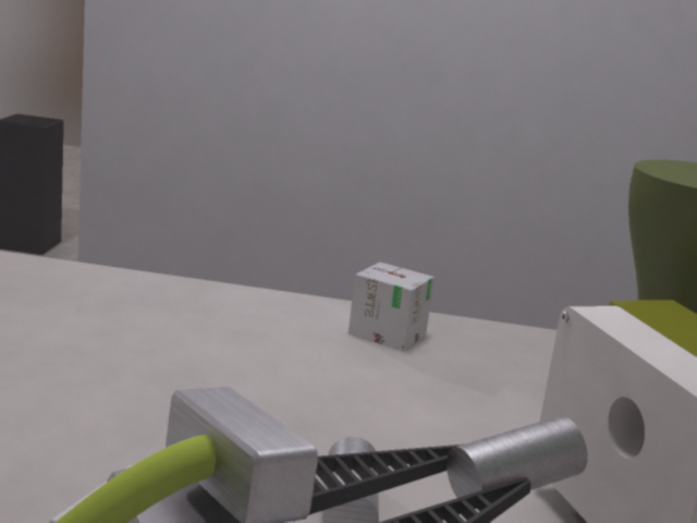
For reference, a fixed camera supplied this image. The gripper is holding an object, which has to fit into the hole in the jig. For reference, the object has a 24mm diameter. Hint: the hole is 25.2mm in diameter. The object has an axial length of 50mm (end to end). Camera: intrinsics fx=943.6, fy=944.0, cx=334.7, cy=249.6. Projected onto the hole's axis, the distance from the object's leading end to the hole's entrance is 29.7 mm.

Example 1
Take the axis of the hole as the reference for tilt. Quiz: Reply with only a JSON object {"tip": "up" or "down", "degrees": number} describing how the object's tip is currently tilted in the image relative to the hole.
{"tip": "up", "degrees": 11.0}
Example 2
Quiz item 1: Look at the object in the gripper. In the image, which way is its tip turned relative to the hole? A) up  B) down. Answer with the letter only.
A
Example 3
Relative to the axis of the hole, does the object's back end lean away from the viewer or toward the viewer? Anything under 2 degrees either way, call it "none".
toward
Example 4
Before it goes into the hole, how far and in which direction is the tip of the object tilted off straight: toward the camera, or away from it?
4.4° away from the camera
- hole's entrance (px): [625, 427]
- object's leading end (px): [567, 445]
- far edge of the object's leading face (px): [550, 446]
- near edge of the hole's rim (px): [644, 426]
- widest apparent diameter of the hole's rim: 62 px
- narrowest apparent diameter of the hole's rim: 36 px
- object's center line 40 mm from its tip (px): [484, 471]
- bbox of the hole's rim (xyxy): [608, 396, 644, 458]
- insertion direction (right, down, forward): [0.95, 0.01, 0.31]
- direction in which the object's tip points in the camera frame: [0.89, -0.16, 0.42]
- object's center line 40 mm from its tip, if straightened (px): [477, 451]
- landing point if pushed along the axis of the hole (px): [630, 441]
